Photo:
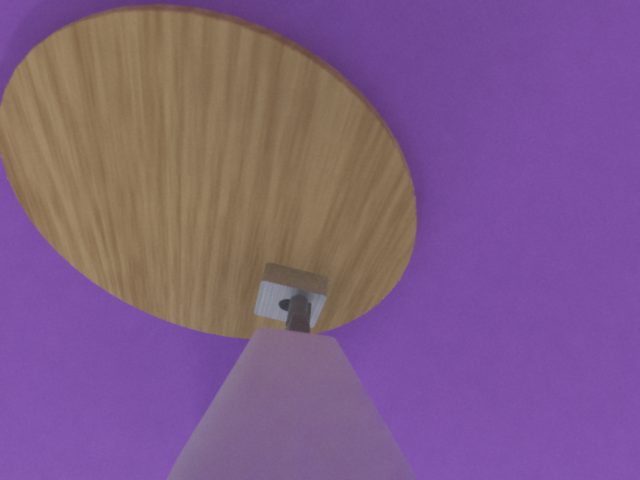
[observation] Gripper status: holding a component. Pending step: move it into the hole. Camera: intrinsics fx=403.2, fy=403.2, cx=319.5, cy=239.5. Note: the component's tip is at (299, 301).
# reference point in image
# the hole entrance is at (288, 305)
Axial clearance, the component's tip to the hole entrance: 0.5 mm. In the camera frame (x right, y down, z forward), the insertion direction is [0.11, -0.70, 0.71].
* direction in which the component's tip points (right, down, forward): [0.06, -0.58, 0.81]
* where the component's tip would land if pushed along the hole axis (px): (299, 299)

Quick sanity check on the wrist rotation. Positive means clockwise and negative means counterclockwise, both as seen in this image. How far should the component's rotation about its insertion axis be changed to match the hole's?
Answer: -7.5°

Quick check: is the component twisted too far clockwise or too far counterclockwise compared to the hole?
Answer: clockwise

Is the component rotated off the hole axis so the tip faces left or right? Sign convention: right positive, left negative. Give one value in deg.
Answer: -1.4

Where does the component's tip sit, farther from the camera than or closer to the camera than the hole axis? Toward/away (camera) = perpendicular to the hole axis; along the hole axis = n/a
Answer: closer

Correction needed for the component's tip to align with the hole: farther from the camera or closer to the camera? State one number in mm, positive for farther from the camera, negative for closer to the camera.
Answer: 3.4

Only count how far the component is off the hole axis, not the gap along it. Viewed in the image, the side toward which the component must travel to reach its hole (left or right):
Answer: Left

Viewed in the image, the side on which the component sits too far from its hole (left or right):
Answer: Right

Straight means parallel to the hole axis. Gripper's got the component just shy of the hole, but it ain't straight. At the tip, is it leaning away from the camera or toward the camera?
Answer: Away

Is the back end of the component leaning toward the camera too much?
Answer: Yes
